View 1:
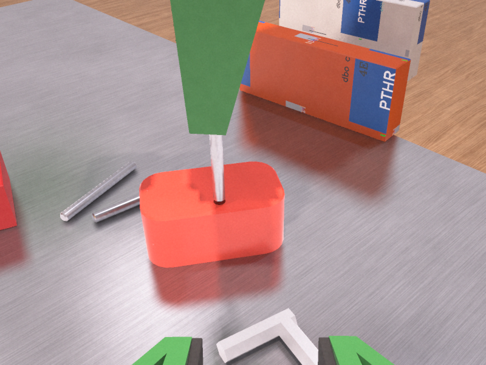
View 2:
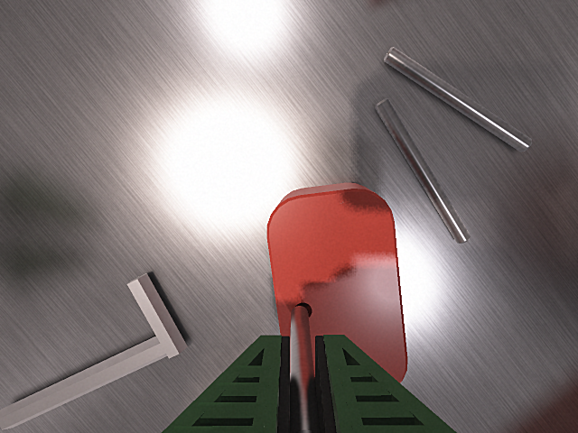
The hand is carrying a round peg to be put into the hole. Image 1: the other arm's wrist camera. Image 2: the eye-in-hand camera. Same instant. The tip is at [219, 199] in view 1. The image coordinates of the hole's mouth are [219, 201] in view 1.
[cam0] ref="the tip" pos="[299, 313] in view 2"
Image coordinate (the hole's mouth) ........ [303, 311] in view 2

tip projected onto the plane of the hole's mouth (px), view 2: [299, 311]
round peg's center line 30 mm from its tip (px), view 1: [216, 140]
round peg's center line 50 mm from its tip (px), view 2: [304, 417]
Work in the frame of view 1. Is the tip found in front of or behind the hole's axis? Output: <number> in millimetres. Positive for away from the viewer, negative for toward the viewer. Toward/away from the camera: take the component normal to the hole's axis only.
-1.0
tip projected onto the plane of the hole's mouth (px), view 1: [219, 202]
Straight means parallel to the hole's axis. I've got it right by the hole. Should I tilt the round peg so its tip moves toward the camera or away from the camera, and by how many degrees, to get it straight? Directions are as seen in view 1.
Tip away from the camera, 3°
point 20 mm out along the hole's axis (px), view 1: [217, 164]
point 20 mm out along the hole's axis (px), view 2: [301, 339]
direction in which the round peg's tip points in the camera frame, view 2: [0.01, -0.15, 0.99]
